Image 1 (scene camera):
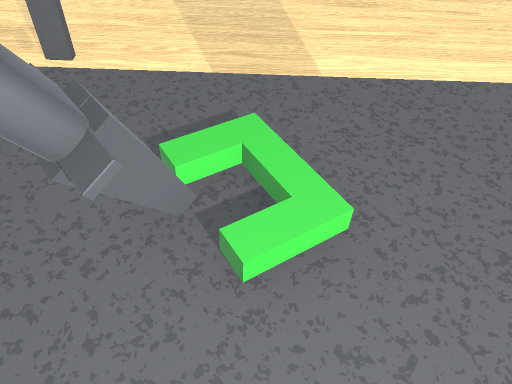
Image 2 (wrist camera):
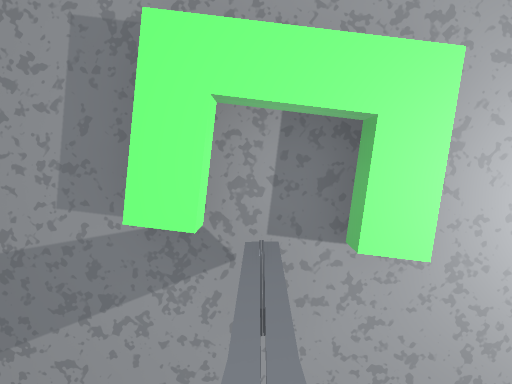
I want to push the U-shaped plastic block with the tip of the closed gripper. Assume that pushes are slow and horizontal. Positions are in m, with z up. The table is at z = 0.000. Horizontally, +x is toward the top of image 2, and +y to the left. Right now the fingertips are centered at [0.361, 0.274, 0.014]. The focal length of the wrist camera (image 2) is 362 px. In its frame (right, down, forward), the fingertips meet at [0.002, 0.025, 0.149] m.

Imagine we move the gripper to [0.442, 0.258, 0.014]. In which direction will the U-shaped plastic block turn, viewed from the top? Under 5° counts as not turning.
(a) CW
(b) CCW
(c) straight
c

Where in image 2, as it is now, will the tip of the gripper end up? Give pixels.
[304, 48]

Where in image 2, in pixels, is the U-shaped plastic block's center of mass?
[290, 120]

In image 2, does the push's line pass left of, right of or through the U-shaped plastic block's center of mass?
Through it
